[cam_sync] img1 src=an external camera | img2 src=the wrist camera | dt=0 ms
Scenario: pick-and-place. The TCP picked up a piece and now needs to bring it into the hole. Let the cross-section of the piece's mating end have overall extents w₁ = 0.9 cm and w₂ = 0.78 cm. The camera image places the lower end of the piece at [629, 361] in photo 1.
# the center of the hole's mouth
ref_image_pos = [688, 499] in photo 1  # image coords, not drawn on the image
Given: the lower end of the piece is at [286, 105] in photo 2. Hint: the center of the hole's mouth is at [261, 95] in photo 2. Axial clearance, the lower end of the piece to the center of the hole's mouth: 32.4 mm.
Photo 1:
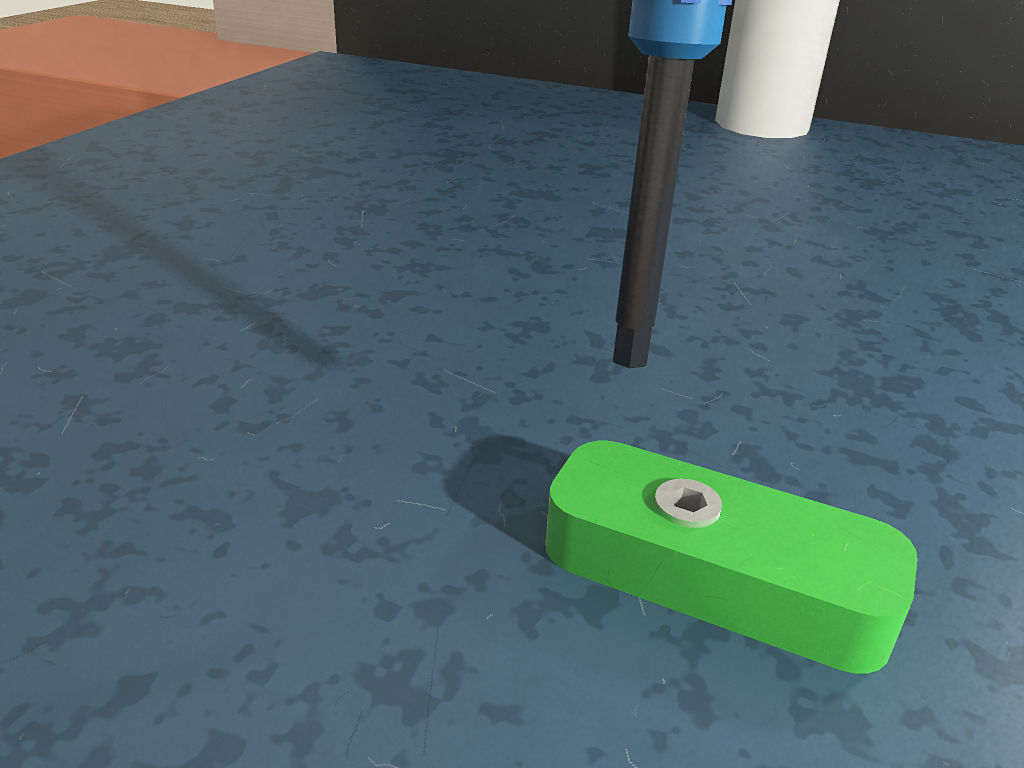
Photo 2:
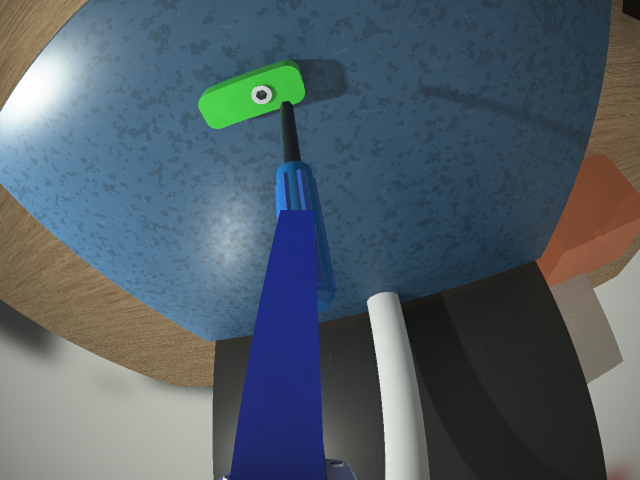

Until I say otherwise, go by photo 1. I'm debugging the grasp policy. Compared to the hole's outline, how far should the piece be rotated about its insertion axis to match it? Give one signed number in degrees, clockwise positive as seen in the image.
-14°

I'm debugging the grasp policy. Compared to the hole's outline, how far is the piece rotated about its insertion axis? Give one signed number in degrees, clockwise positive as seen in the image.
14°

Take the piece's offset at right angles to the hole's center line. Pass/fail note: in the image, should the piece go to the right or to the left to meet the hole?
To the right

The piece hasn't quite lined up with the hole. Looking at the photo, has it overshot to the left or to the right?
It has overshot to the left.

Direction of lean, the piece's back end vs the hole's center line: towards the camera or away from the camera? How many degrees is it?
Away, 7 deg

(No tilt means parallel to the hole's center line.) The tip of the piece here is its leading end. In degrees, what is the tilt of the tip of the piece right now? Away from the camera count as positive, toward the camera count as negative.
-7°

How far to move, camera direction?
6.1 mm toward the camera.

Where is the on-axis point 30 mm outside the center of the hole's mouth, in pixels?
[708, 397]

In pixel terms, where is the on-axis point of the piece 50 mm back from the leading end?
[659, 143]

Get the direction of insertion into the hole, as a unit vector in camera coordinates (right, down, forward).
[-0.04, 0.84, 0.54]

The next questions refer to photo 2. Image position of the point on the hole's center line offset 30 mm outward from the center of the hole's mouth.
[258, 110]

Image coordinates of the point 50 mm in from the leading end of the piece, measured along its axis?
[291, 149]

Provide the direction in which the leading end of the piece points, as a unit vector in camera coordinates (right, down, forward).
[-0.14, -0.82, 0.55]

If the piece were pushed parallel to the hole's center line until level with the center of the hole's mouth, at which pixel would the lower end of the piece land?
[286, 89]

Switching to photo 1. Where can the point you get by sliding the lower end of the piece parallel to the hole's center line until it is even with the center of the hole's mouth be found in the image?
[615, 470]
